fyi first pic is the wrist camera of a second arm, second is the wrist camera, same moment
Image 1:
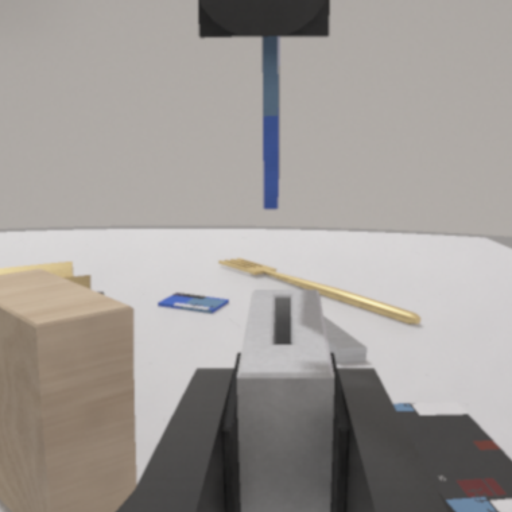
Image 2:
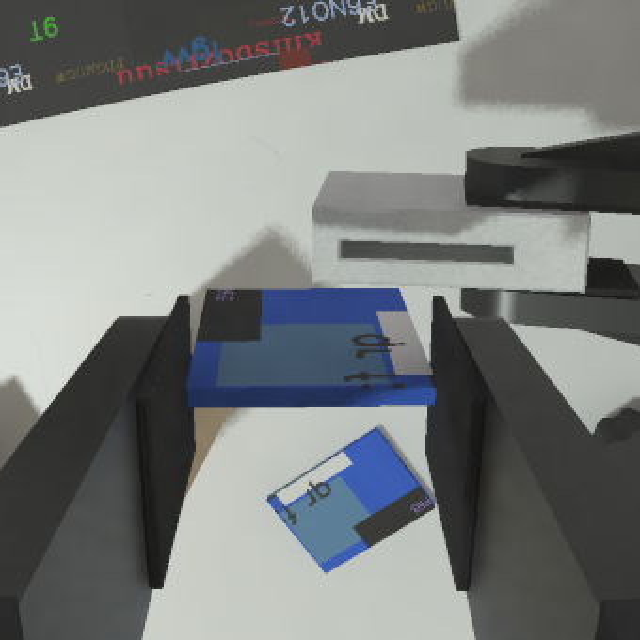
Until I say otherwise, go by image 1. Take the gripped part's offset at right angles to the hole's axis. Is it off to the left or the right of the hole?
left

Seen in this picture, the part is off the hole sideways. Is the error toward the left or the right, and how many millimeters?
Toward the left, 1.5 mm

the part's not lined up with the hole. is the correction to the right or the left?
to the right

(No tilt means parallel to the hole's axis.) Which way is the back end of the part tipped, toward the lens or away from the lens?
Toward the lens

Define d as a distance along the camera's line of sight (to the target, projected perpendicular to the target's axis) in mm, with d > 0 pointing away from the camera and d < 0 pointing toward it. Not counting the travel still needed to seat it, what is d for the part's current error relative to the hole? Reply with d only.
15.6

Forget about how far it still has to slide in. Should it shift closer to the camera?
Yes

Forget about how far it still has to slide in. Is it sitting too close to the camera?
No
